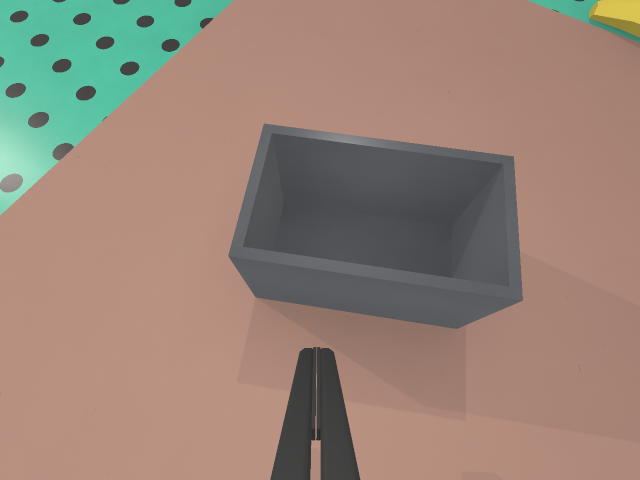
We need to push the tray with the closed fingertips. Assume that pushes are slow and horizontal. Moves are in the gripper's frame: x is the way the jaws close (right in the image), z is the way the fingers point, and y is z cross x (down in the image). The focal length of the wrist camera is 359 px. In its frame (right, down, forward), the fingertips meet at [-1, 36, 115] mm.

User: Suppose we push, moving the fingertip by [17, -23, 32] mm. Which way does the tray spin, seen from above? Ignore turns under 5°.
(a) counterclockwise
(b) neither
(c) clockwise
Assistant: b

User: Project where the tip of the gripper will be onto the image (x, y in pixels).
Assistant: [365, 238]

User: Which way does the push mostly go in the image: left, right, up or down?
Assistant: up

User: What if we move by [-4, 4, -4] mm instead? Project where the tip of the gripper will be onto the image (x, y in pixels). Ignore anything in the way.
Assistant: [302, 373]

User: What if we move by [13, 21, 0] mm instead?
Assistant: [353, 395]

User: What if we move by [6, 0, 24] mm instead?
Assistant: [332, 303]

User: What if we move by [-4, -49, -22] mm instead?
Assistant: [295, 269]

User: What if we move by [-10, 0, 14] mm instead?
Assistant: [288, 321]

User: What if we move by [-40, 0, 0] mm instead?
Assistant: [190, 351]

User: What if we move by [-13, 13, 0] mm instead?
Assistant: [278, 378]
